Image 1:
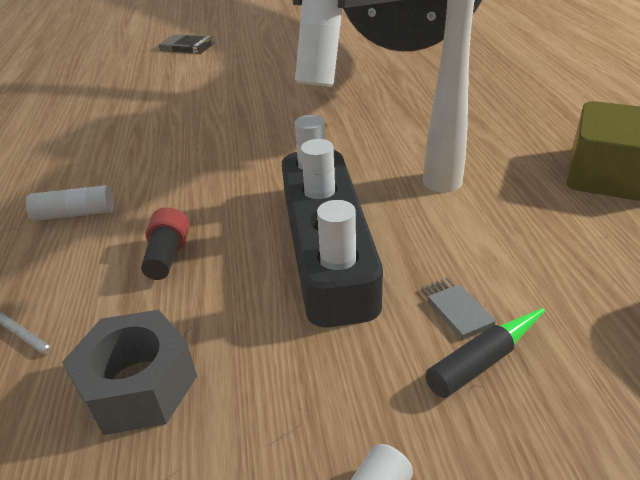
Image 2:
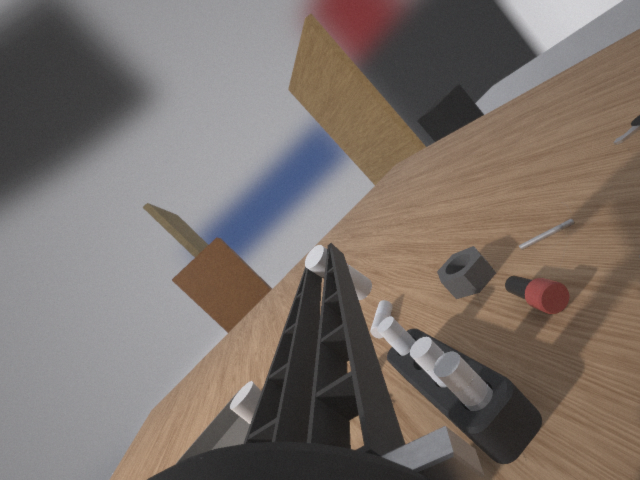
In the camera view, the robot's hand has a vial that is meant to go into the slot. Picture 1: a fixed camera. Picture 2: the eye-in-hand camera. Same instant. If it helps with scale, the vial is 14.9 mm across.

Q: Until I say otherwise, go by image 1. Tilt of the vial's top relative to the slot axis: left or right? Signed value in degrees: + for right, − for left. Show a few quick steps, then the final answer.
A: Tip at [314, 84]
20 mm back along its center line: [319, 29]
If it were straight, that would be at [310, 31]
The difference has a component of 9.1 px right
At about 2.72 px/mm, that's 9.1 / 2.72 = 3.3 mm
Its top leans asin(3.3 / 20) = 9° that way, so its tip points left
Final answer: 9

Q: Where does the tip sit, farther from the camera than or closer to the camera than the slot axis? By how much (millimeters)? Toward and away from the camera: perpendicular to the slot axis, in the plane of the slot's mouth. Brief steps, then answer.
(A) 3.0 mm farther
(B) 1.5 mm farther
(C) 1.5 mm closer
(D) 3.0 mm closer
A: Image 1: tip at [314, 84], slot at [328, 219]
Image 2: tip at [363, 289], slot at [424, 358]
Let g be the gap along the axis, d the offset away from image 1's camera, and s the offset to the right in image 1
s ≈ -2.7 mm
In image 1 it looks 52.2 mm out along the axis: 0.81 g + 0.59 d = 52.2
In image 2 it looks 50.7 mm out along the axis: 0.84 g - 0.54 d = 50.7
Solving: g = 62.3 mm, d = 3.0 mm
Final answer: A

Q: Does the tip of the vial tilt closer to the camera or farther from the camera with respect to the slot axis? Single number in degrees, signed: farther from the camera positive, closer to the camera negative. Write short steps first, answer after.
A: If it were straight, the vial would be seen about 67° from end-on
It's seen about 88° from end-on
Its top leans 88 - 67 = 21° farther from the camera, so its tip points closer to the camera
Final answer: -21
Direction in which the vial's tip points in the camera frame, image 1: [-0.11, 0.95, 0.30]
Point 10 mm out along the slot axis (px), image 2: [414, 348]
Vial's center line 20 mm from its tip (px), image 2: [341, 274]
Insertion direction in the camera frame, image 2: [0.69, 0.71, 0.13]
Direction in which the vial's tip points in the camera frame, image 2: [0.72, 0.51, 0.48]
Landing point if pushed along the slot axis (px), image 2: [429, 357]
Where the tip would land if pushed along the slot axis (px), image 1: [321, 215]
